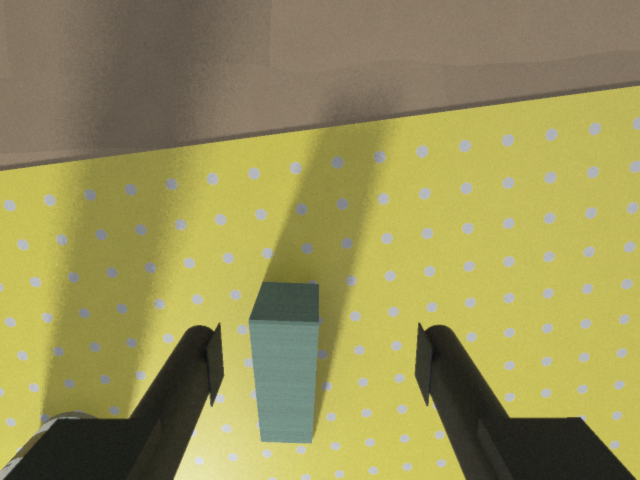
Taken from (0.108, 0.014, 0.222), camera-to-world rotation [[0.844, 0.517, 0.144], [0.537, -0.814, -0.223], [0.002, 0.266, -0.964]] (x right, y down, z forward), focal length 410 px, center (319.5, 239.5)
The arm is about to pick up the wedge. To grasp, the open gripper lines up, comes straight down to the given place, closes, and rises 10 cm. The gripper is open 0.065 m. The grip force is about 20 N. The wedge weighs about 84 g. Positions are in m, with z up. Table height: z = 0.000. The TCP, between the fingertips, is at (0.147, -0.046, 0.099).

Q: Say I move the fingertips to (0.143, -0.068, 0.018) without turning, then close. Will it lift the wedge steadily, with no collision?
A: Yes.

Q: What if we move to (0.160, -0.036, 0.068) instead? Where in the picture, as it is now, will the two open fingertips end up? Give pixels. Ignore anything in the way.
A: (279, 305) and (438, 305)

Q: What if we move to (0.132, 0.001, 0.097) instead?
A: (256, 207) and (464, 207)

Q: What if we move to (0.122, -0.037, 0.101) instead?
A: (166, 292) and (371, 292)

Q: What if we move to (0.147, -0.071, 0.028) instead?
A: (230, 313) and (356, 313)

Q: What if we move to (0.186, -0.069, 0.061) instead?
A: (293, 384) and (437, 384)

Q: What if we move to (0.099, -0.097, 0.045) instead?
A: (107, 321) and (244, 321)

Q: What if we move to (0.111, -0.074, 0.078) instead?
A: (117, 329) and (284, 329)

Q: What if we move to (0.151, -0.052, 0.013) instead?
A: (260, 277) and (379, 277)
